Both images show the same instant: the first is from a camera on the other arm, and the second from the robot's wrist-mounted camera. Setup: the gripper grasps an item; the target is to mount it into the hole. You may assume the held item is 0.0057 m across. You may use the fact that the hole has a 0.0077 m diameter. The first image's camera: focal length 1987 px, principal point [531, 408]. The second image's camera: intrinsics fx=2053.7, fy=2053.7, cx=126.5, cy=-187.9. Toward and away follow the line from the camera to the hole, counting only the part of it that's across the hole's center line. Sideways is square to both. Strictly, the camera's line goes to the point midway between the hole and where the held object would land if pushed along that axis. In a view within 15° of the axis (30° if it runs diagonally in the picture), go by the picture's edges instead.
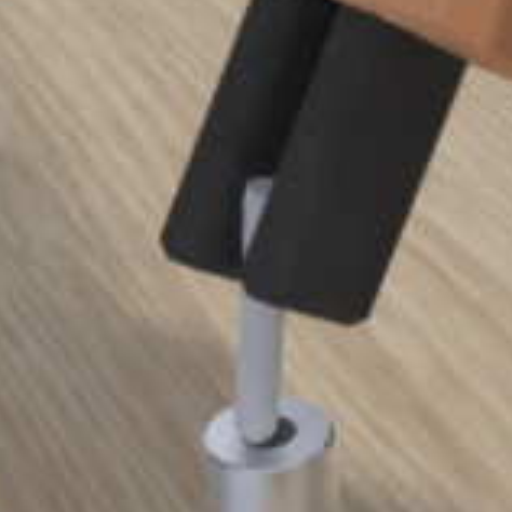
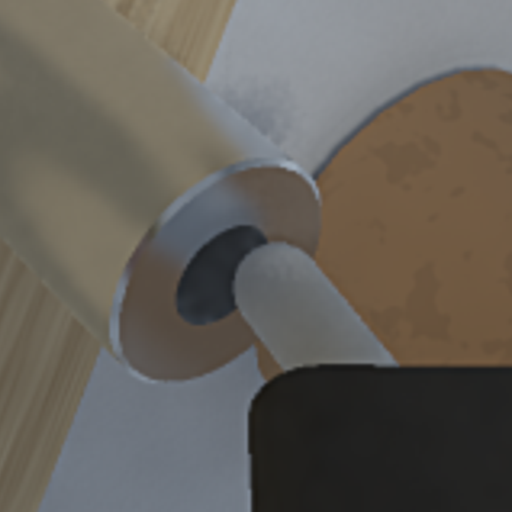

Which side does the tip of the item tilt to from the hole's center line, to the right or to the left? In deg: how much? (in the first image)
8° left

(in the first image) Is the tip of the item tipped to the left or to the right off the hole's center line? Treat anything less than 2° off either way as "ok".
left

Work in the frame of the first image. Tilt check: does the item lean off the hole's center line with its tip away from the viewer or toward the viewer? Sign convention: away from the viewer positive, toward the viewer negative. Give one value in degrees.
-6

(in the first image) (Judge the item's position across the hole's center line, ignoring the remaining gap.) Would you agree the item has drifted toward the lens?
Yes
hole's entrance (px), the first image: [268, 431]
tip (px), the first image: [254, 439]
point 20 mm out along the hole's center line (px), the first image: [255, 302]
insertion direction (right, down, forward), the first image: [0.01, 0.83, 0.56]
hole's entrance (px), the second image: [222, 275]
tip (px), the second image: [257, 261]
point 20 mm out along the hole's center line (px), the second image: [430, 471]
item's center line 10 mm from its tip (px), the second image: [334, 359]
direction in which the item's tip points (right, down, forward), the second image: [-0.43, -0.43, 0.79]
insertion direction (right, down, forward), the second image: [-0.57, -0.41, 0.71]
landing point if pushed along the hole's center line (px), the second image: [254, 259]
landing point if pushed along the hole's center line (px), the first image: [254, 440]

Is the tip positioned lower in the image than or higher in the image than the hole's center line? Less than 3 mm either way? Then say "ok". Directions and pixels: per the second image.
ok

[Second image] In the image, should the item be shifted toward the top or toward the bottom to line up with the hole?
Toward the bottom

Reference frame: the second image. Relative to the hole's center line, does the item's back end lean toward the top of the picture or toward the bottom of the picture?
down
